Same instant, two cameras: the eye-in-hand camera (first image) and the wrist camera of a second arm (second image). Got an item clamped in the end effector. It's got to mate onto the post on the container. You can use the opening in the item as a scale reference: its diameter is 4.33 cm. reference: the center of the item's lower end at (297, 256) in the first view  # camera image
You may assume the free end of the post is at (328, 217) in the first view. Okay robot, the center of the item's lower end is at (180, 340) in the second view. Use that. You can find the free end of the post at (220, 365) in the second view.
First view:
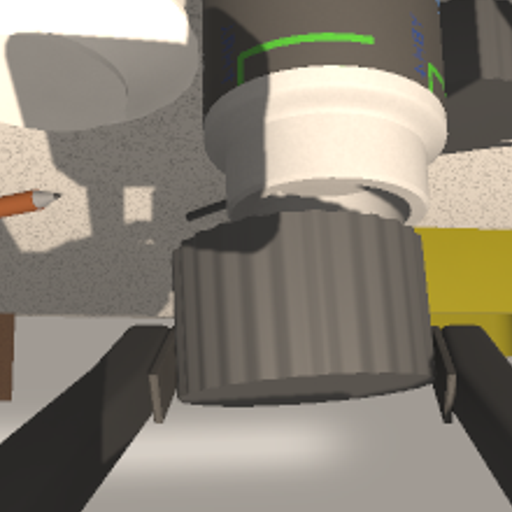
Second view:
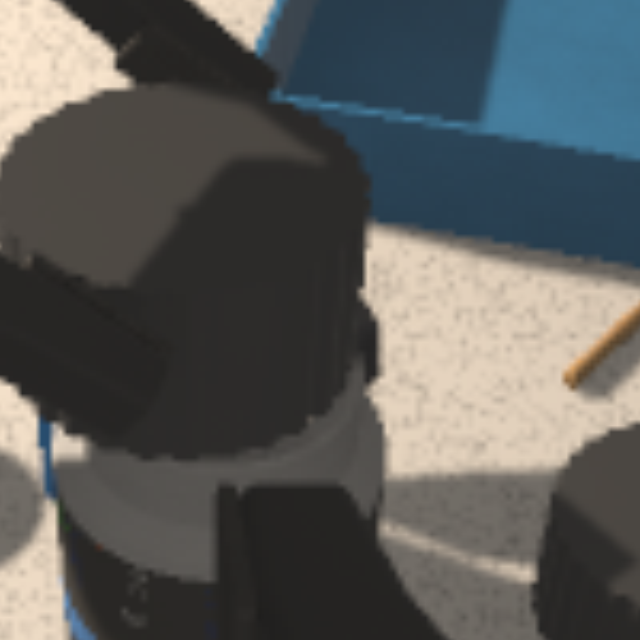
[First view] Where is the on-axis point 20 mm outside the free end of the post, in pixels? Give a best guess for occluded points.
(332, 311)
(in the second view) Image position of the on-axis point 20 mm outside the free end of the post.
(221, 258)
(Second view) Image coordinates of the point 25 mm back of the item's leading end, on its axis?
(181, 193)
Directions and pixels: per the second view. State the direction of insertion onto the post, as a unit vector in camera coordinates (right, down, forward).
[0.04, 0.66, 0.75]
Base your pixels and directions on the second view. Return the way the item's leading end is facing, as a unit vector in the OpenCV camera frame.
[0.03, 0.69, 0.72]
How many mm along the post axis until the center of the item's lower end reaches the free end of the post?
9.4 mm
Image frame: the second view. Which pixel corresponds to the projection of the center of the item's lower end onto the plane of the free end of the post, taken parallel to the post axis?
(181, 389)
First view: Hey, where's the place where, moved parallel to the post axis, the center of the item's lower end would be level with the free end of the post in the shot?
(296, 211)
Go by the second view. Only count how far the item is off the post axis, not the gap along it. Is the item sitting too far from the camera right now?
No
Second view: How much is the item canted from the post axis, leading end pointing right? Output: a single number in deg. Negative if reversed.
-1
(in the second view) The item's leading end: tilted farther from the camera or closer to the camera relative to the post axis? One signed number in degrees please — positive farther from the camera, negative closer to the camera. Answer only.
-2
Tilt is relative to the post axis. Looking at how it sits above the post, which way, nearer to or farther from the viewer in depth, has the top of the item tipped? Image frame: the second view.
Away from the viewer
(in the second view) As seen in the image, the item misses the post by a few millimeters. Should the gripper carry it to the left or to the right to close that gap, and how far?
To the right, 5.7 mm
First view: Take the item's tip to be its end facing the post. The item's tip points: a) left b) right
a
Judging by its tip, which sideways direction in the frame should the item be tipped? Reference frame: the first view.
Right
